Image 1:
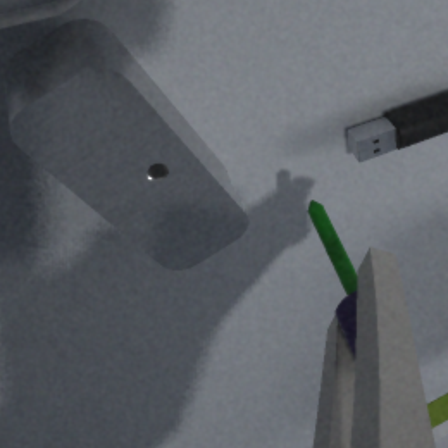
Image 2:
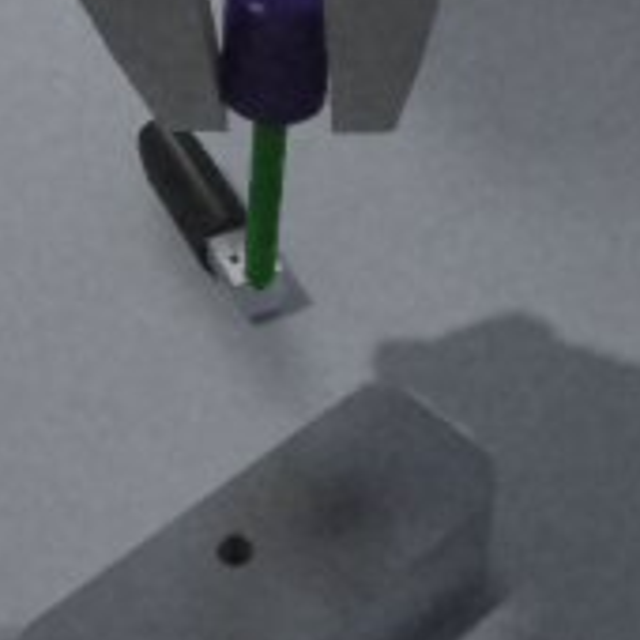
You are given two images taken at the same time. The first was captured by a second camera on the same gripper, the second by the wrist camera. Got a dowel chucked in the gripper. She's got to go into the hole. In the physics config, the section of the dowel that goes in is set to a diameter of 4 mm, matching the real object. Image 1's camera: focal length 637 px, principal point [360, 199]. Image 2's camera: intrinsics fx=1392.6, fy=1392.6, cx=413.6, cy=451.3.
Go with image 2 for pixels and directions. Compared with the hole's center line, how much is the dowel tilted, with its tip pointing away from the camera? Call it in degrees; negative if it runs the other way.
-1
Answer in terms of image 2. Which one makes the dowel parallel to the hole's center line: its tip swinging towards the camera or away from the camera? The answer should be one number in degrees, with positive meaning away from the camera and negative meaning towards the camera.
1
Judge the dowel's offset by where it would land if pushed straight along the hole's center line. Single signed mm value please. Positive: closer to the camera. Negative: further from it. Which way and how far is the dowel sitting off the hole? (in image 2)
-35
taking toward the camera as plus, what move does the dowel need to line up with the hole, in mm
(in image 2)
+35 mm
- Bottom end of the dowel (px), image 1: [312, 201]
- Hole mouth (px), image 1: [157, 171]
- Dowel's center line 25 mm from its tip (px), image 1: [352, 284]
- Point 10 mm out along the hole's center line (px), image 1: [168, 201]
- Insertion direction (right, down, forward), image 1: [-0.42, -0.65, 0.64]
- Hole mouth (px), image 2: [236, 549]
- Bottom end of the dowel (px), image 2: [258, 288]
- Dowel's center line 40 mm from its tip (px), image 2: [279, 14]
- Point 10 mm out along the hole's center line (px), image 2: [229, 497]
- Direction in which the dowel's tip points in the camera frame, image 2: [-0.14, 0.65, 0.74]
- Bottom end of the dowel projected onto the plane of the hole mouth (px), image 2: [262, 334]
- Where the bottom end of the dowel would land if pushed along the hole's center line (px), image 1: [299, 179]
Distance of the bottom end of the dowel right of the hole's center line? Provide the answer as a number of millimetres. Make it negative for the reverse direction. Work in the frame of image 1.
29
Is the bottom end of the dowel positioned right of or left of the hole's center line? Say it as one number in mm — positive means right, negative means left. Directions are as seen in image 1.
29
